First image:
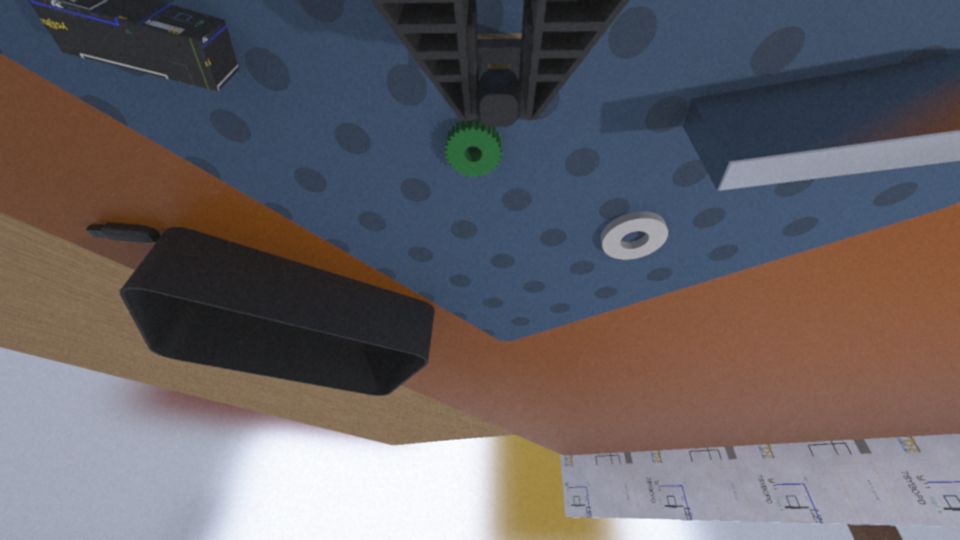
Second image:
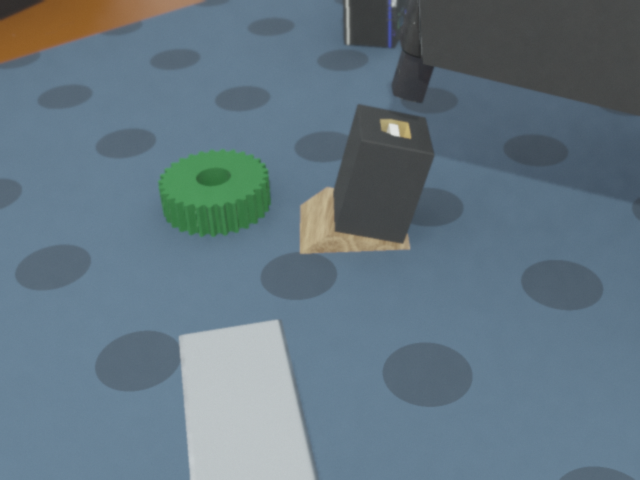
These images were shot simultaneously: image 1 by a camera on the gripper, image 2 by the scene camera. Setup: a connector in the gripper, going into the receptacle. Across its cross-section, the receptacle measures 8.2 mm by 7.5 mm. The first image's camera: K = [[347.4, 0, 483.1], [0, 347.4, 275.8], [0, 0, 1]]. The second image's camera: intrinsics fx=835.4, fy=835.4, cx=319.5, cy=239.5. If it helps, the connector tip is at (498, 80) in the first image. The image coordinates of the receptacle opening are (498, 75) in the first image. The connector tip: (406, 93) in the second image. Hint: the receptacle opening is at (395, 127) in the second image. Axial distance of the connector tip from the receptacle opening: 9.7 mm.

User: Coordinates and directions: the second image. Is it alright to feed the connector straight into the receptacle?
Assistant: Yes. It's lined up and straight, so push it straight in.
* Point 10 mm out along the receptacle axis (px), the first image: (498, 80)
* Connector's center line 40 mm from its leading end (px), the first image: (498, 108)
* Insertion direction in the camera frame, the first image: [0.04, -0.63, 0.77]
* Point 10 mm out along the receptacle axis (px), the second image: (406, 92)
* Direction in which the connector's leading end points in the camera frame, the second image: [-0.22, 0.79, 0.58]
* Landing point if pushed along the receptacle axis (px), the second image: (395, 127)
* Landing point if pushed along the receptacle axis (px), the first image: (498, 75)
